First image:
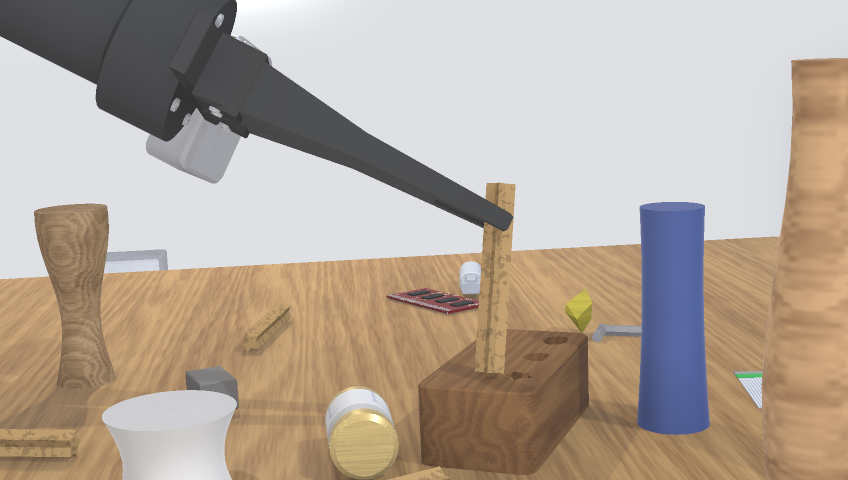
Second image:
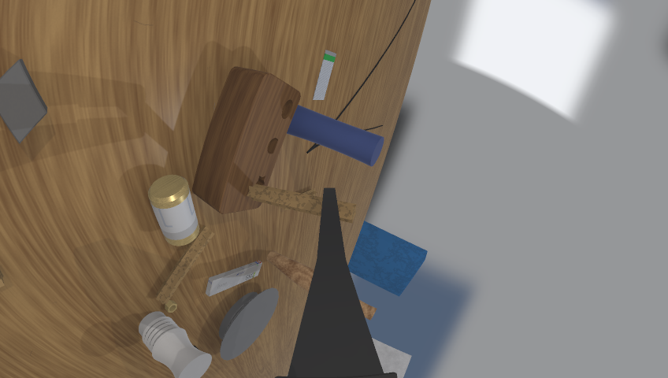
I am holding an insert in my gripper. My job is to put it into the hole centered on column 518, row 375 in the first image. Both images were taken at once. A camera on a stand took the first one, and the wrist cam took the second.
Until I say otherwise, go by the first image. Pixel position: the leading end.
[490, 372]

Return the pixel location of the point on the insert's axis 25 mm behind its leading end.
[494, 304]

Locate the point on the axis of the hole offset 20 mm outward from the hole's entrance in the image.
[517, 323]

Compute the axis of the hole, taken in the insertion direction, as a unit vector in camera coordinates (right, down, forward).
[0.04, 0.98, 0.17]

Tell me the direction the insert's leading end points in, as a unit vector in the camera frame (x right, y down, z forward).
[-0.07, 1.00, -0.05]

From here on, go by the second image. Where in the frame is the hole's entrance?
[260, 182]

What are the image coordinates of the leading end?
[252, 191]

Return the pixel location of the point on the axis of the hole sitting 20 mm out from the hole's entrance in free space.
[282, 194]

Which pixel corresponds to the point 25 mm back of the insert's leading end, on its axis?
[283, 198]

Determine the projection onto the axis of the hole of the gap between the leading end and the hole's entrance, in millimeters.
2.2 mm

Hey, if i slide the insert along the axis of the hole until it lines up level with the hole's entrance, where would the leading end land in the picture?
[249, 190]

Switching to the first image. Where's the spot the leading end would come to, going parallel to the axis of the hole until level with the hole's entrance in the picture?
[490, 378]

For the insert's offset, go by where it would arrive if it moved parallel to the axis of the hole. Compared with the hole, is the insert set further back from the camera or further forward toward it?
Further forward

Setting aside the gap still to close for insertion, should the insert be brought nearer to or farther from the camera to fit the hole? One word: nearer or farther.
farther

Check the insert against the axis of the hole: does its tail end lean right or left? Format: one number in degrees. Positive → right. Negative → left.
5

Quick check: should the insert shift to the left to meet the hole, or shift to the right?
It should shift to the right.

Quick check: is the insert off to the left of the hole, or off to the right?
It's off to the left.

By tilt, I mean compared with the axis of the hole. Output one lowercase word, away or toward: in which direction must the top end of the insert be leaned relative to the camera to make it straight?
toward
